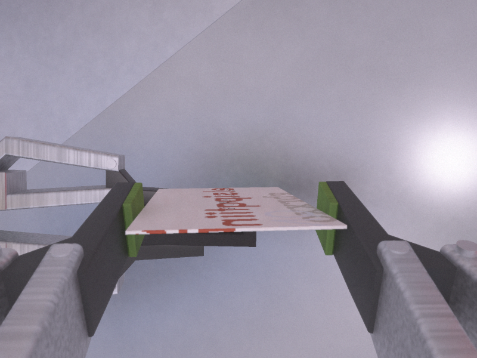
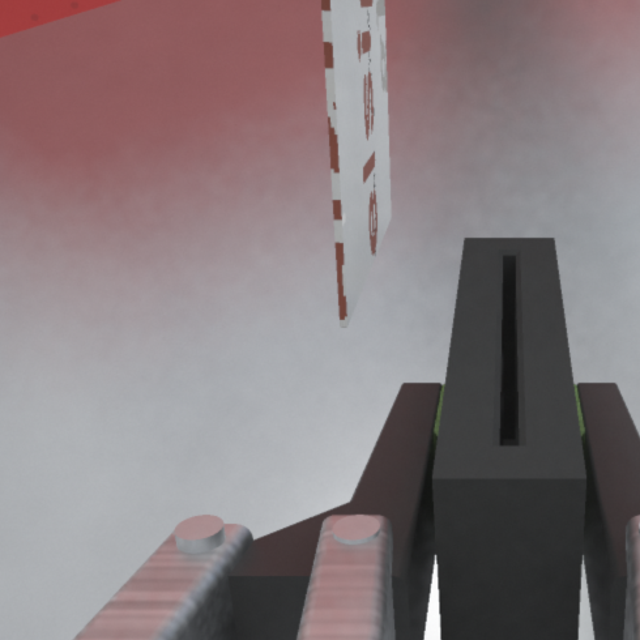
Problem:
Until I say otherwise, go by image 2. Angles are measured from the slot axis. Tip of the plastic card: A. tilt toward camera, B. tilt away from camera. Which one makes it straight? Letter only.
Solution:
B
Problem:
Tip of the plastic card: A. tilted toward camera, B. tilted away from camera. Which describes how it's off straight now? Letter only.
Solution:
A
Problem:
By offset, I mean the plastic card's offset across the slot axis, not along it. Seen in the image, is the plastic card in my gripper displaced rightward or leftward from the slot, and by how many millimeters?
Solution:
Leftward, 18.2 mm
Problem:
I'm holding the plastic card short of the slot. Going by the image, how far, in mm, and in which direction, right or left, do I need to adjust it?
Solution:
18.2 mm, right
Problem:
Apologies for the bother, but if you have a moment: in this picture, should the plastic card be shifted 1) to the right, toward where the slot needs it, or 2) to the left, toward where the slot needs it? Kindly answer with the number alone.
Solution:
1
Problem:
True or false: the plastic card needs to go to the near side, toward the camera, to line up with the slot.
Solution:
True
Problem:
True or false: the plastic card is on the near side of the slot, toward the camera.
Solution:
False
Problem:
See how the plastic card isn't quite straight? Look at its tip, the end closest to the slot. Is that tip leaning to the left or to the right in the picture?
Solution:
Left
